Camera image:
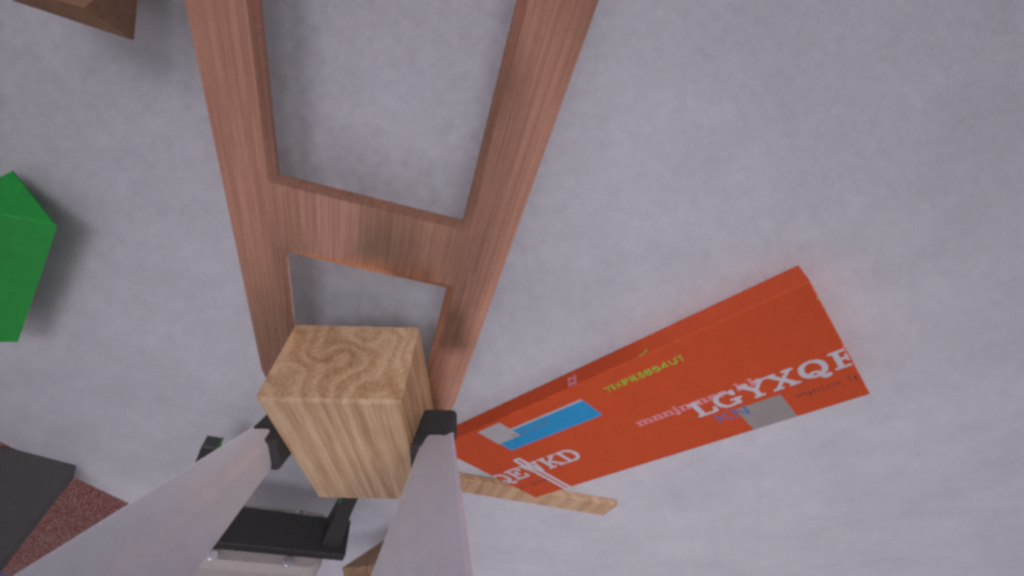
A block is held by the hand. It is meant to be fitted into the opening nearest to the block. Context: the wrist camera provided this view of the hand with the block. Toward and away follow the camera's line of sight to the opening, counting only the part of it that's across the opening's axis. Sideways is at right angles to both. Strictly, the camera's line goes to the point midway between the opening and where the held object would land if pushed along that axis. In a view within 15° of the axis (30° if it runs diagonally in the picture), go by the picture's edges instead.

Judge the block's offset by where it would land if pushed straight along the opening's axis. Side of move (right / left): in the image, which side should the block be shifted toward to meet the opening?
Left
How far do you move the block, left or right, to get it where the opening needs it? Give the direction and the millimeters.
8.1 mm left
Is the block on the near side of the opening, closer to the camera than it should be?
No
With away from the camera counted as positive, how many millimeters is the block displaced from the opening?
17.8 mm
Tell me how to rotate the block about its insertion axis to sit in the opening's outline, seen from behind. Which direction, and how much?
Clockwise, 15 degrees
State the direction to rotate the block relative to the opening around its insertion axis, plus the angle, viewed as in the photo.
clockwise, 15°
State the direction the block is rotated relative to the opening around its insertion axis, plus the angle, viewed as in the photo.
counterclockwise, 15°
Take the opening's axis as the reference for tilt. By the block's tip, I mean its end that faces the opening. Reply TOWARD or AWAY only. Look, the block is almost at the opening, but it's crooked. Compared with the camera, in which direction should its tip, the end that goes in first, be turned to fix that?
TOWARD
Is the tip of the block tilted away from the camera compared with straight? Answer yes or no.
yes
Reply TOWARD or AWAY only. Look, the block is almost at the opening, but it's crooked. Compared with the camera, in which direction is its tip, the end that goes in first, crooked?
AWAY
